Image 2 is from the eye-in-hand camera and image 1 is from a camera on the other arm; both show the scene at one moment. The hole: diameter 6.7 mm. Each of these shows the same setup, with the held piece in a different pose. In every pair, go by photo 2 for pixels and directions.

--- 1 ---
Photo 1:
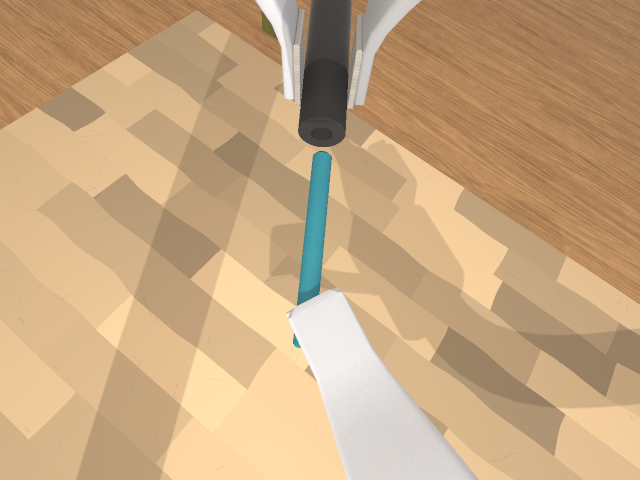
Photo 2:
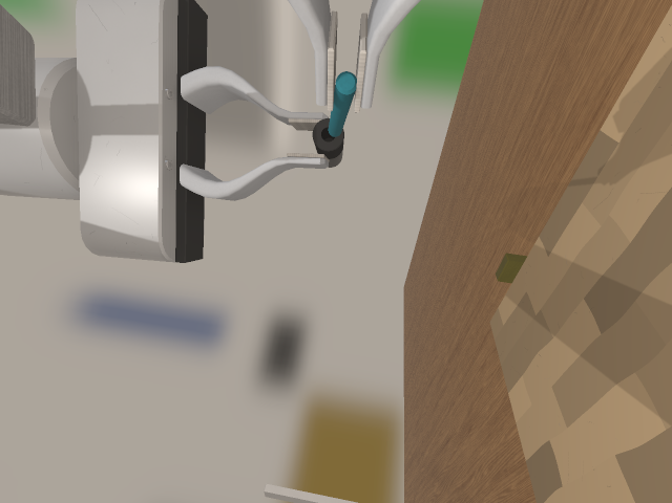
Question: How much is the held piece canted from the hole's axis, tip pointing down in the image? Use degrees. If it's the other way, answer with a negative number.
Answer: -2
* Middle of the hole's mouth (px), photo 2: (328, 134)

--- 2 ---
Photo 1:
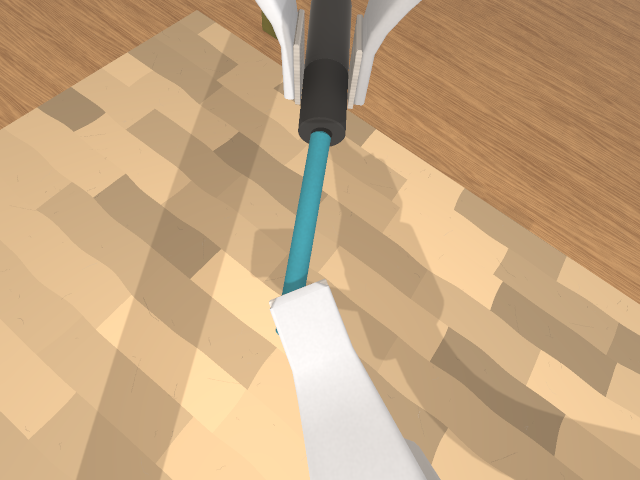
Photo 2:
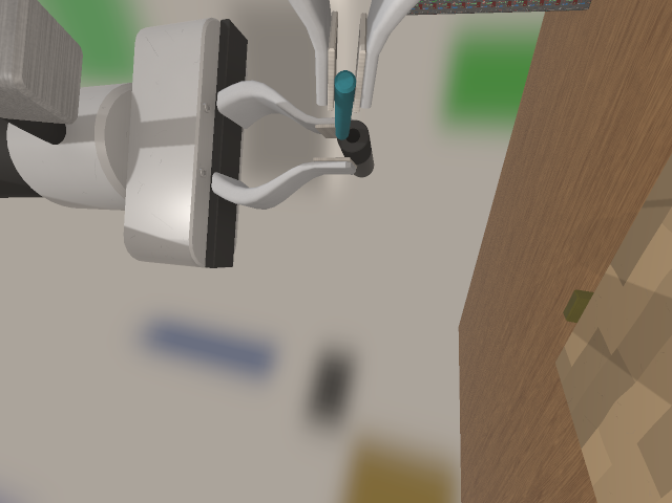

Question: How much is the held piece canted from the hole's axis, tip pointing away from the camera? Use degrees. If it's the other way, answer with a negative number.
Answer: 9
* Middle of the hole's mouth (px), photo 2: (352, 135)

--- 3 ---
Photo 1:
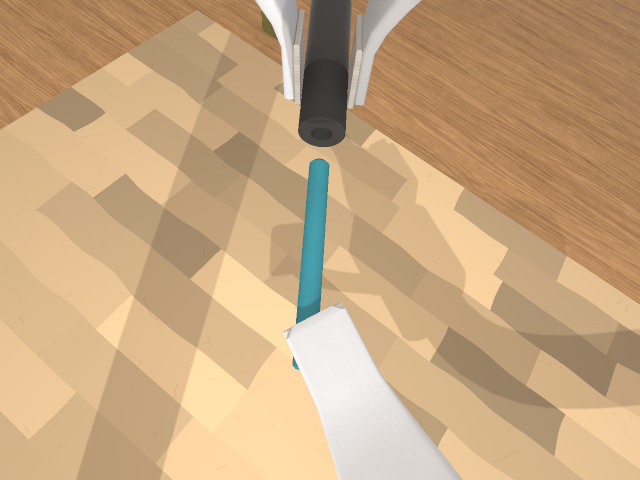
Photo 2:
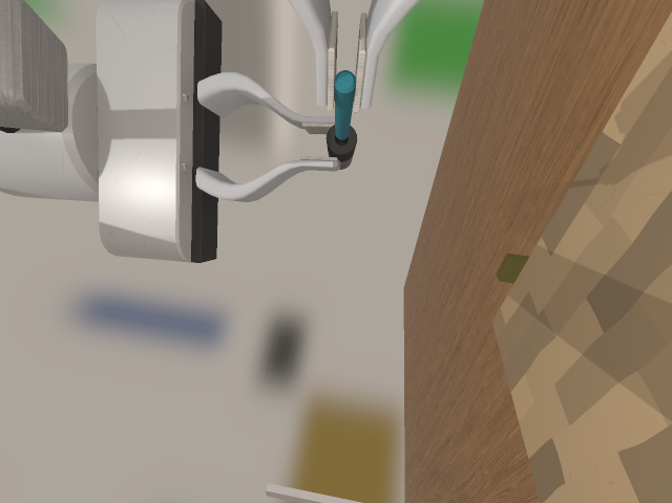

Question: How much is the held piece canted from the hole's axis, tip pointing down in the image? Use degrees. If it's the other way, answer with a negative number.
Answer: 0
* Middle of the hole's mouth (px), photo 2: (341, 138)
